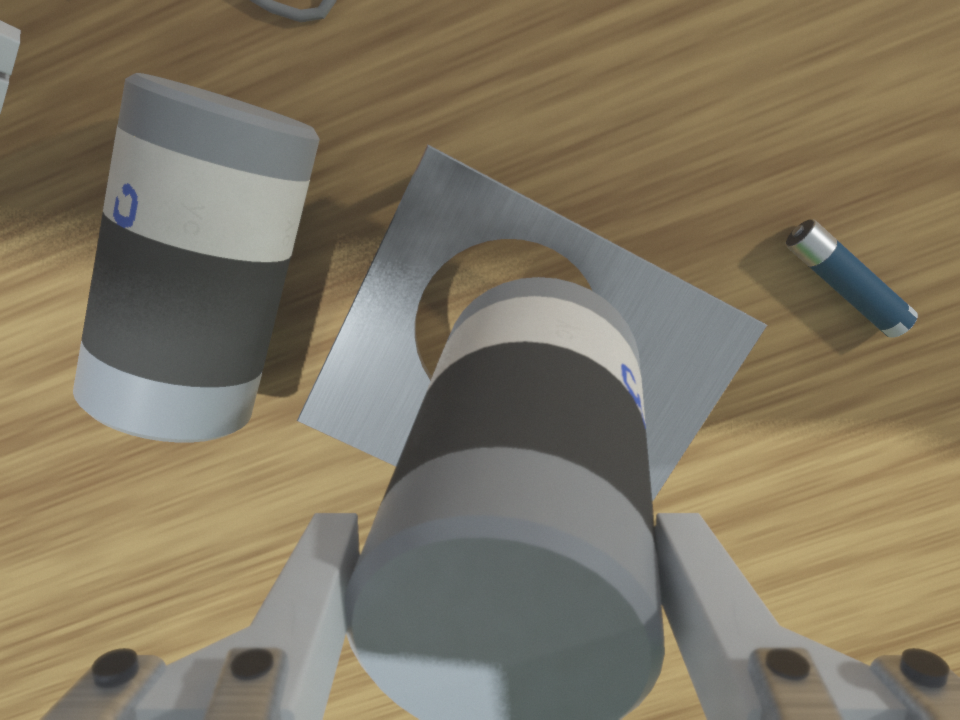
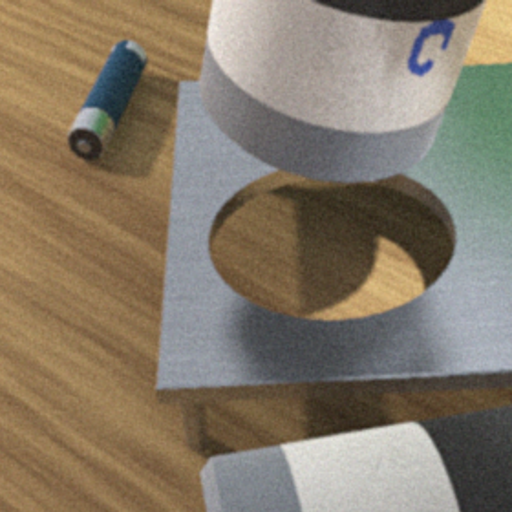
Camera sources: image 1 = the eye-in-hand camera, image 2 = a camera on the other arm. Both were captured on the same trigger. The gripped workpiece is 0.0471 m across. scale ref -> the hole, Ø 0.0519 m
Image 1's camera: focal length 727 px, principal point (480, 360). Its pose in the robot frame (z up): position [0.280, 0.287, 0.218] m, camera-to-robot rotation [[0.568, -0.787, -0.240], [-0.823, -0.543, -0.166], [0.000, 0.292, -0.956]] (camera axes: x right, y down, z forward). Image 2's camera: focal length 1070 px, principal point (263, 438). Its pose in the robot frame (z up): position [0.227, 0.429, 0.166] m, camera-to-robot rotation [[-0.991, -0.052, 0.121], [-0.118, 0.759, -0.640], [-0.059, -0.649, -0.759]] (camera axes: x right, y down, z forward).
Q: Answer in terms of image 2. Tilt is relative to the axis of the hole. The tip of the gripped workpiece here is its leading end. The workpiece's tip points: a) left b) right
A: a

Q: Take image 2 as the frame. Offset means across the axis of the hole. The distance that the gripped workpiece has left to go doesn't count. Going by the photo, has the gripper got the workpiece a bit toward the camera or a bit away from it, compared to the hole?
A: A bit away from the camera, 7.0 mm.

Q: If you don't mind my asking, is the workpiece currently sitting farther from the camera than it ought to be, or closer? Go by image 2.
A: farther

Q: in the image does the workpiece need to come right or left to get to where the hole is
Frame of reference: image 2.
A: right

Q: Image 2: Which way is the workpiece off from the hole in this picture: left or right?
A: left

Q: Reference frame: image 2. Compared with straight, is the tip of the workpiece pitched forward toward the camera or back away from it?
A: The tip is pitched back away from the camera.

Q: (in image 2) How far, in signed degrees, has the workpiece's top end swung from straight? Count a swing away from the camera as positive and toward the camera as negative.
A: -1.6°
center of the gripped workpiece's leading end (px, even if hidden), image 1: (541, 363)
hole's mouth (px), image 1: (507, 332)
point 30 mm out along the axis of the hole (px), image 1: (512, 364)
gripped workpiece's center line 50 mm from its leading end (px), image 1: (521, 493)
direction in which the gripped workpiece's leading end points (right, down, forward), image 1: [0.15, -0.48, 0.87]
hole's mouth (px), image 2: (331, 234)
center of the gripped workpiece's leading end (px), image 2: (316, 111)
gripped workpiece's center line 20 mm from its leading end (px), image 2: (341, 19)
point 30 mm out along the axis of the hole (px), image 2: (329, 108)
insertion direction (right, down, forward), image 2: [0.06, 0.65, 0.76]
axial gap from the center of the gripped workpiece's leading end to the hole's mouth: 24.9 mm
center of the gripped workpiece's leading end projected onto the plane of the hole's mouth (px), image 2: (318, 214)
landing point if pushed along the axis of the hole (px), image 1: (534, 336)

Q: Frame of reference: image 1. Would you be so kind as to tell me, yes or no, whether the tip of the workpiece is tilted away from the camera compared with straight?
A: No

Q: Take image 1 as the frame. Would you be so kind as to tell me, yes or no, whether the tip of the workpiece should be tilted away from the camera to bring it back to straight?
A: Yes
